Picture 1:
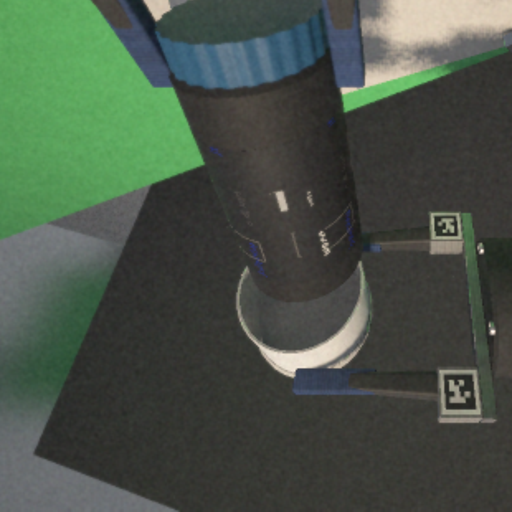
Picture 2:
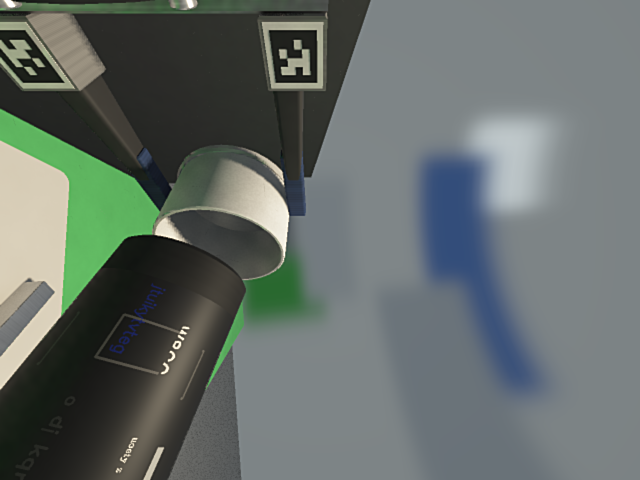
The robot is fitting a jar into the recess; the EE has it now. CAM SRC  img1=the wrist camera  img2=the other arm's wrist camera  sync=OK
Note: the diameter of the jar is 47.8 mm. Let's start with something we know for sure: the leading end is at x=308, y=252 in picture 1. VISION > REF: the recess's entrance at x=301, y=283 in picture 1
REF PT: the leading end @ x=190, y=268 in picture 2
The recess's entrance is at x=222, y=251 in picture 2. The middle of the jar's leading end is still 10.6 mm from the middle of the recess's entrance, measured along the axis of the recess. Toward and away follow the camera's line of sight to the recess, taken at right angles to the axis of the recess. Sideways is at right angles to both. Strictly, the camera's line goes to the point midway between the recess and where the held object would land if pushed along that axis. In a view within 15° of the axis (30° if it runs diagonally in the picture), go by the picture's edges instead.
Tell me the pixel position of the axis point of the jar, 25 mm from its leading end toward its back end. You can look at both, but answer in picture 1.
x=297, y=212

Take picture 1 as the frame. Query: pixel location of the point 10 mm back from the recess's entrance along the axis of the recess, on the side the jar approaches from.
x=296, y=274

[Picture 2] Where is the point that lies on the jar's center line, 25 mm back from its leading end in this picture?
x=153, y=330

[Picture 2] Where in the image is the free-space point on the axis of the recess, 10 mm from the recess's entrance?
x=216, y=271

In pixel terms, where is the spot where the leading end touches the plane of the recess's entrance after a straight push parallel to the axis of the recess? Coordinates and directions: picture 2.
x=198, y=246

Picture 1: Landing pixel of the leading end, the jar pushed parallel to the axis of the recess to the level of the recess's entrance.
x=312, y=262

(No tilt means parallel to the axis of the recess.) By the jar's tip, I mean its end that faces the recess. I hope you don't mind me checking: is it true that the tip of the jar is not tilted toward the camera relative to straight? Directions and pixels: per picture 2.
No

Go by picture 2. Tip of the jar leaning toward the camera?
Yes

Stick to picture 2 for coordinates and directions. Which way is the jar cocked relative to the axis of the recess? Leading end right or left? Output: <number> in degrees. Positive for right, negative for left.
10

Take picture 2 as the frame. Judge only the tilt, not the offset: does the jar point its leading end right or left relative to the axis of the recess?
Right

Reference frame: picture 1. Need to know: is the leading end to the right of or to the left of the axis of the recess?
Right

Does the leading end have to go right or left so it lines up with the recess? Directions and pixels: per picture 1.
Left

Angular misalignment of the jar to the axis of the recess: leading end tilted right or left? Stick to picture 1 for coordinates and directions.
Left

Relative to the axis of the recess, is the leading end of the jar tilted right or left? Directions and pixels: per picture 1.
Left
